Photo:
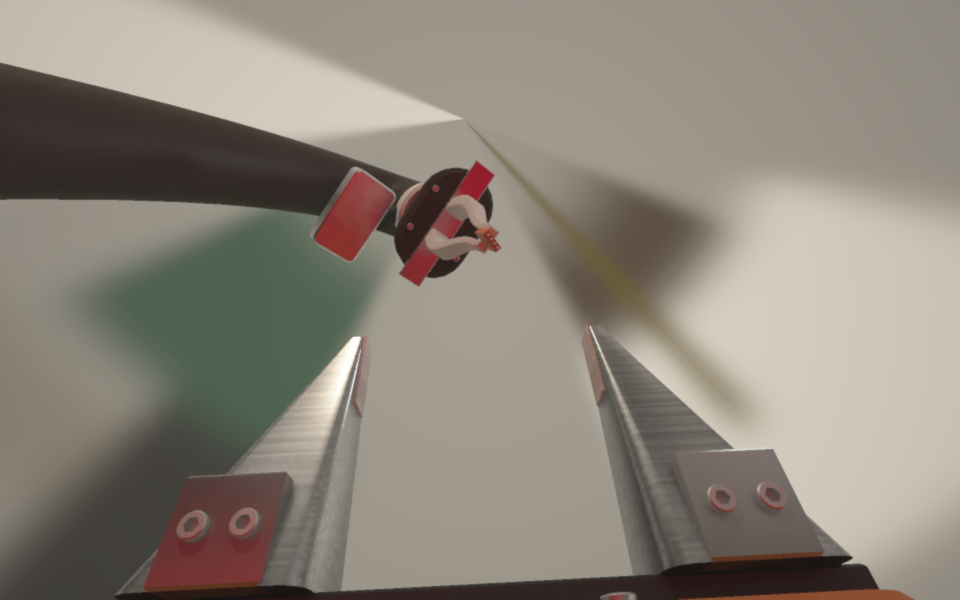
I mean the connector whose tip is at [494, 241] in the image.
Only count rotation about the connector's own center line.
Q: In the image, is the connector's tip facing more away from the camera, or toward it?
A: Toward
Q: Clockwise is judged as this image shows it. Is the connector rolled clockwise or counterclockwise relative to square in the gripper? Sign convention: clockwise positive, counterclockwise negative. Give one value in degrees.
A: +19
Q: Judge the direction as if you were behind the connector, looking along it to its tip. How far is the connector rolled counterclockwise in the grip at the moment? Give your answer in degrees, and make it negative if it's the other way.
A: +19
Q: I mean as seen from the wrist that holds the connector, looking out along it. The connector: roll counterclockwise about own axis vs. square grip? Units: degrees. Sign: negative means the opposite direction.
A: +19
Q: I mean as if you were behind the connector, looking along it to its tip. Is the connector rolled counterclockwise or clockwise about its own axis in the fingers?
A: Counterclockwise
